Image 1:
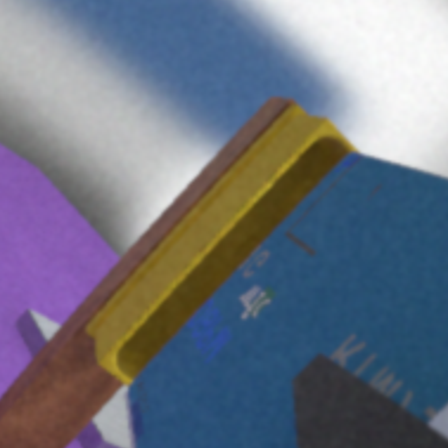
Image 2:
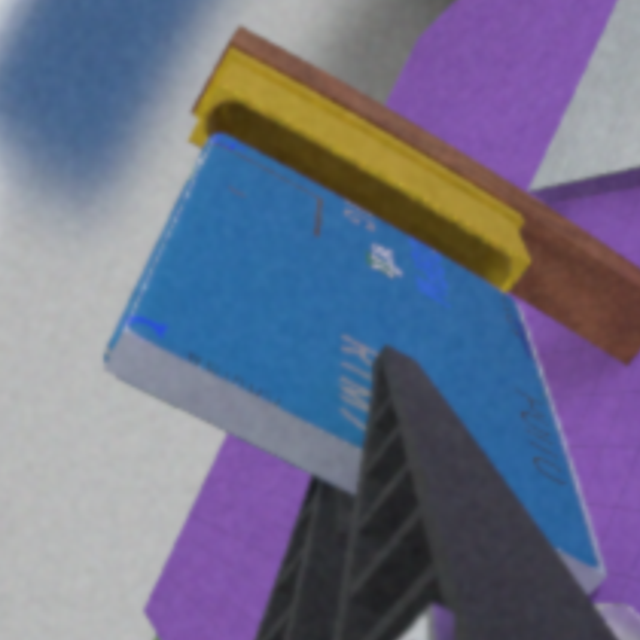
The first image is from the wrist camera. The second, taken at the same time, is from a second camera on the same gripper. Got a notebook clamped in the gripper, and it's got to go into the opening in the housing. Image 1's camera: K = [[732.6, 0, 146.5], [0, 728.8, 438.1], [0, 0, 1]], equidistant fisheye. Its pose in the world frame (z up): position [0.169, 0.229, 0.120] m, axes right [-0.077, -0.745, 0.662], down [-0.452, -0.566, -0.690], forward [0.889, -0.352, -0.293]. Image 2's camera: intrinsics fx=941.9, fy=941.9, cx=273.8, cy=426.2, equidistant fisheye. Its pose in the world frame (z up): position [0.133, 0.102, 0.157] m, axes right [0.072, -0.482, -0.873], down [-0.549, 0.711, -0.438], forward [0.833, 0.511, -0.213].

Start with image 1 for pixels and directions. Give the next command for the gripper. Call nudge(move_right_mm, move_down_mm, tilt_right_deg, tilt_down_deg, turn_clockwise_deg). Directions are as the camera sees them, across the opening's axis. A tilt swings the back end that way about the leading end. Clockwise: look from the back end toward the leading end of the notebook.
nudge(0.0, 0.0, 0, 0, 0)

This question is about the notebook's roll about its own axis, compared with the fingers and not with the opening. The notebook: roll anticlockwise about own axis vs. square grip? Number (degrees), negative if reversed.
0

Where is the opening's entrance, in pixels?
(233, 261)

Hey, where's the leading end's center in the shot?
(249, 280)

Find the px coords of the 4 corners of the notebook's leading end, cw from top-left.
(354, 151), (373, 171), (147, 406), (126, 390)

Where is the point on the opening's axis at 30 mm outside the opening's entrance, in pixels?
(256, 289)

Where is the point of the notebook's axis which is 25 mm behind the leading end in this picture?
(272, 309)

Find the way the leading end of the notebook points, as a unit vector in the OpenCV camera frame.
[-0.08, -0.45, 0.89]

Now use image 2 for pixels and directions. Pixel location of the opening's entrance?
(364, 201)

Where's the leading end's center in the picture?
(365, 231)

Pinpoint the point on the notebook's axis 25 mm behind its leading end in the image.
(366, 273)

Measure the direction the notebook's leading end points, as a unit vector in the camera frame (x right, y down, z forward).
[0.07, -0.55, 0.83]

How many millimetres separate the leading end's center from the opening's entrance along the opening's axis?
21 mm

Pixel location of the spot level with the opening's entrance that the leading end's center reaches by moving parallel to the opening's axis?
(364, 201)

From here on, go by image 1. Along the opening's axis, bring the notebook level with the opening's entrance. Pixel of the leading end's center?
(233, 261)

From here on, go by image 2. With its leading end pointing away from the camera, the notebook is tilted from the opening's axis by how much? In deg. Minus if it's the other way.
0
